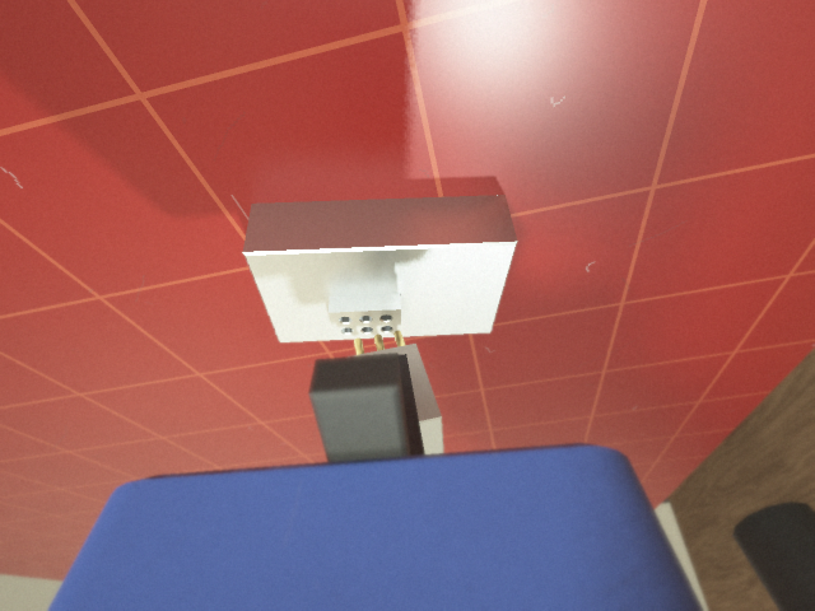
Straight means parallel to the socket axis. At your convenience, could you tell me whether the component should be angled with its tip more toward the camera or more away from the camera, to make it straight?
Toward
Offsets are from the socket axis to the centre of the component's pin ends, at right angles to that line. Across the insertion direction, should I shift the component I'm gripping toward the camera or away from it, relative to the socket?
I should shift it toward the camera.
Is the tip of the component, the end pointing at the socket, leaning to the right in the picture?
No
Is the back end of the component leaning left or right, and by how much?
Right, 7°
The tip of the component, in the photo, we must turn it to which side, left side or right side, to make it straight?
right
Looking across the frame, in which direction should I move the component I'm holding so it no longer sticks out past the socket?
To the left.
